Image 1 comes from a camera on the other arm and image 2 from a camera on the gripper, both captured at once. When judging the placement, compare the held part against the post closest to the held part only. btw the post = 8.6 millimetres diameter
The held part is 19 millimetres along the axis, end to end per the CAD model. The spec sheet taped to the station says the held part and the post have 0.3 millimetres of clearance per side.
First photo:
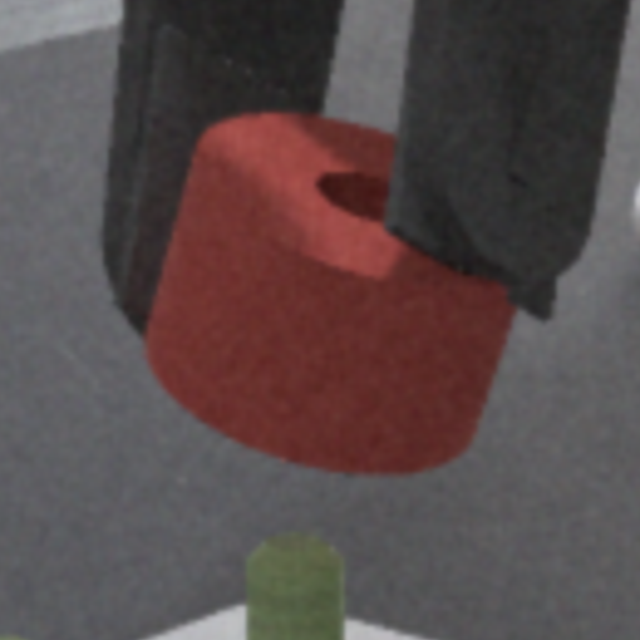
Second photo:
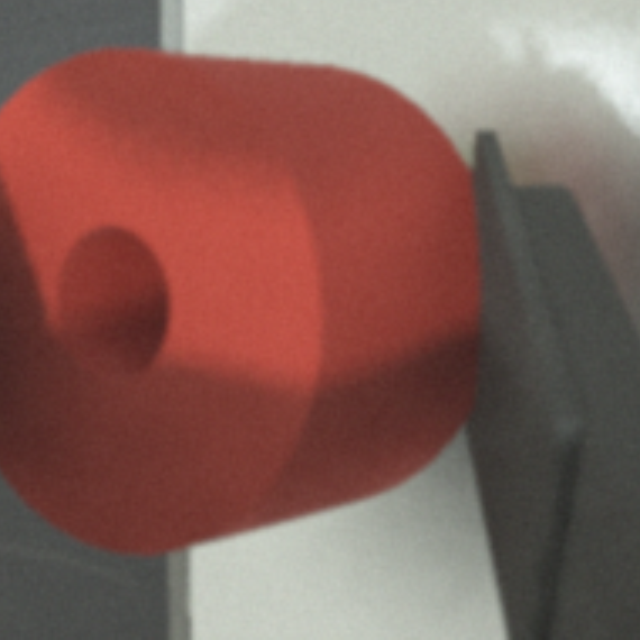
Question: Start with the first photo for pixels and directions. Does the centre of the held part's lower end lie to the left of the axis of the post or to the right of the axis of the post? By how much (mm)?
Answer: Right, 1.6 mm
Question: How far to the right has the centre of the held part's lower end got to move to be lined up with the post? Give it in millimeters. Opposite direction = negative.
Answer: -1.6
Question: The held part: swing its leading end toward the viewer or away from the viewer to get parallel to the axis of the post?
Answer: Toward
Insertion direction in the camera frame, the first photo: [-0.02, 0.95, 0.30]
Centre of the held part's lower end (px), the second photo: (307, 285)
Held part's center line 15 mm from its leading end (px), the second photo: (156, 299)
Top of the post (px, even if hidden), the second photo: (323, 204)
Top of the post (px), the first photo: (294, 541)
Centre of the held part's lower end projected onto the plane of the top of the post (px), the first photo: (312, 521)
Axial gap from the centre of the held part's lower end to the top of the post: 12.7 mm
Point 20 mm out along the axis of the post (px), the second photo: (235, 210)
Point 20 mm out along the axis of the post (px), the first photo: (292, 319)
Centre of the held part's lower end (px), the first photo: (311, 384)
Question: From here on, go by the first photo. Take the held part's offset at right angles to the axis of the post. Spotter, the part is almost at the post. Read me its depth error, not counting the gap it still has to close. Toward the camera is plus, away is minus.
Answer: -5.7 mm
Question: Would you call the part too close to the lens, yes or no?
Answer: No
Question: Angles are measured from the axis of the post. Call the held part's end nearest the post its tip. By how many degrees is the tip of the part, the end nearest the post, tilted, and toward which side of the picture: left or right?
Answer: 15° to the left
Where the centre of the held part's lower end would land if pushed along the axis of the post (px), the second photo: (356, 274)
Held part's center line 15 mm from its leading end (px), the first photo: (356, 236)
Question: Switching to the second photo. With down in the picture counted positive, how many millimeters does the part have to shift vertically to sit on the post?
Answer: -5.6 mm
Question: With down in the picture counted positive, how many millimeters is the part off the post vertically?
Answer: 5.6 mm
